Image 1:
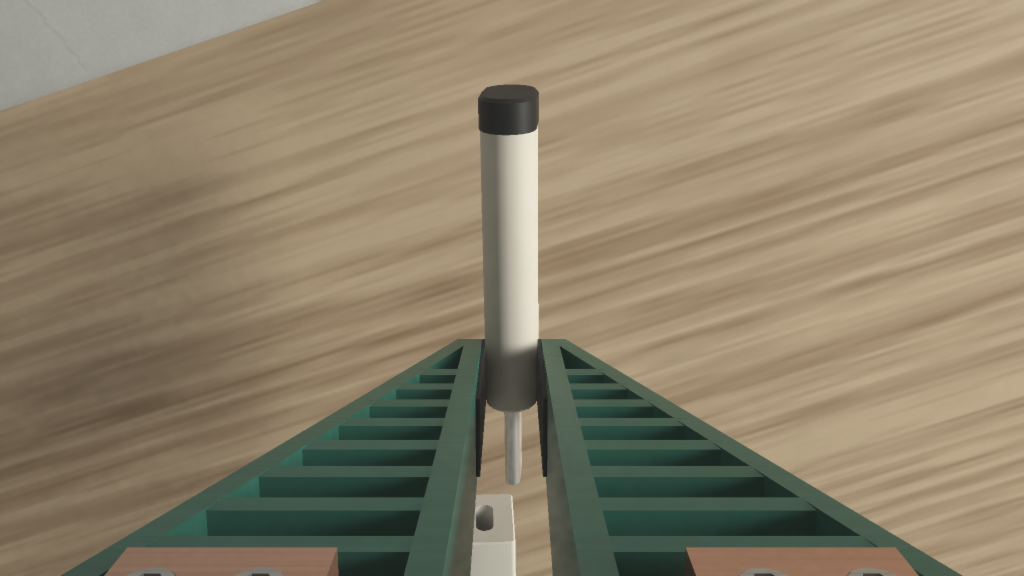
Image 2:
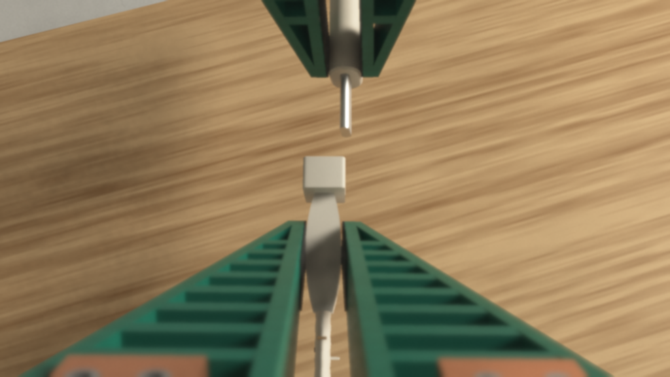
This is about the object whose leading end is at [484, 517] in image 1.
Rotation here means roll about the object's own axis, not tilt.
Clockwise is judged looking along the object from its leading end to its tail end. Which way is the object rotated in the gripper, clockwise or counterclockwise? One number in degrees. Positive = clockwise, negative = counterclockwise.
+2
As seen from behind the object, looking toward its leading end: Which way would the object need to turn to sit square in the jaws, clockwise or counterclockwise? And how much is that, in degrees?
clockwise, 2°
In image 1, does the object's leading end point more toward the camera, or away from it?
toward
